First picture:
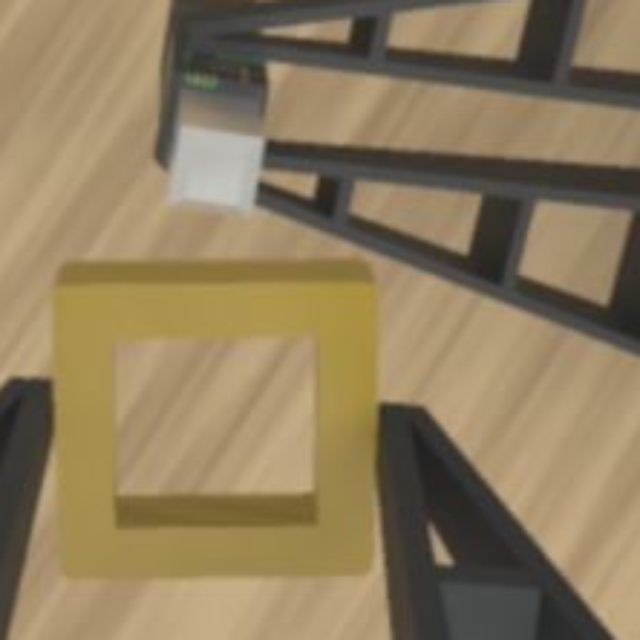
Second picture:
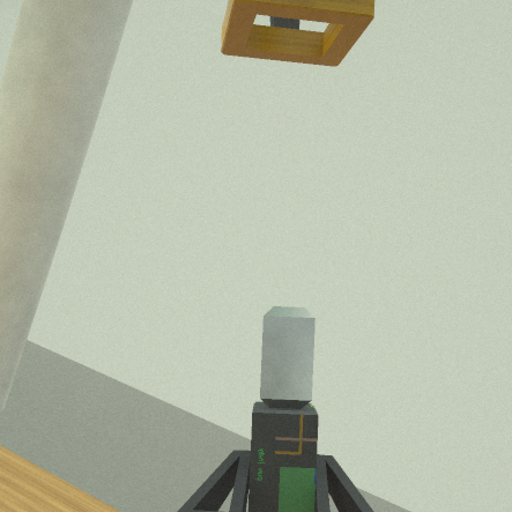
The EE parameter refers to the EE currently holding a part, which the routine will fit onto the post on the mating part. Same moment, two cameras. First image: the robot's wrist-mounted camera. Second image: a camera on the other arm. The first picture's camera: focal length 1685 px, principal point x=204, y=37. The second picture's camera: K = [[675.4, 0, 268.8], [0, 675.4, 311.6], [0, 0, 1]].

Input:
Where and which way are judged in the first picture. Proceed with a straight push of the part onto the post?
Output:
Not yet. Turn the part 10 degrees clockwise, as seen from its tail end. Then slide it straight on.

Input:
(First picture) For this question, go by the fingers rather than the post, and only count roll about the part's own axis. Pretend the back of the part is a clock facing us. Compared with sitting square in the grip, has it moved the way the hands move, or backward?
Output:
It has moved backward, 4°.

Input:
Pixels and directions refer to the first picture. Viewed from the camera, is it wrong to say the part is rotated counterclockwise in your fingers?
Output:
No

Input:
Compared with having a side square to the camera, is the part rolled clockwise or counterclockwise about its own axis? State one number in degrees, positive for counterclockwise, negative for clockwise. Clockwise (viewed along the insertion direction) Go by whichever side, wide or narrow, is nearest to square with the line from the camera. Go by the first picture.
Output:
-2

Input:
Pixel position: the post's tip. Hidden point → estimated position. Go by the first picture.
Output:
x=216, y=177

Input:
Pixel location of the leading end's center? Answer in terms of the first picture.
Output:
x=214, y=404

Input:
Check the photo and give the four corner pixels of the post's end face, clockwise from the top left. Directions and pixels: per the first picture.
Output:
x=194, y=149, x=246, y=157, x=237, y=206, x=186, y=198

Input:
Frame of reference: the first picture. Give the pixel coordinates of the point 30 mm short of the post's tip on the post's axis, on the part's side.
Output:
x=221, y=274

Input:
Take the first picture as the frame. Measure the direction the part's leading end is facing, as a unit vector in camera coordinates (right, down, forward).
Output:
[-0.01, -0.25, 0.97]

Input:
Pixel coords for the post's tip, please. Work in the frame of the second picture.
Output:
x=289, y=307

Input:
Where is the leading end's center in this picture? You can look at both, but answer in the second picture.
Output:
x=291, y=37

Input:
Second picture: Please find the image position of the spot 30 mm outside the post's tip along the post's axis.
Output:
x=295, y=160

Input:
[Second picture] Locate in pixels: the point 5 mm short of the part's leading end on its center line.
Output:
x=292, y=13

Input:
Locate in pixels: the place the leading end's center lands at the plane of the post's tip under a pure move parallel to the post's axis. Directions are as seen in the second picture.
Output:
x=280, y=306

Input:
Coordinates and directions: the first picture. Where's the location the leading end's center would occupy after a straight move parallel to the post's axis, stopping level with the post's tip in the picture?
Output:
x=206, y=190
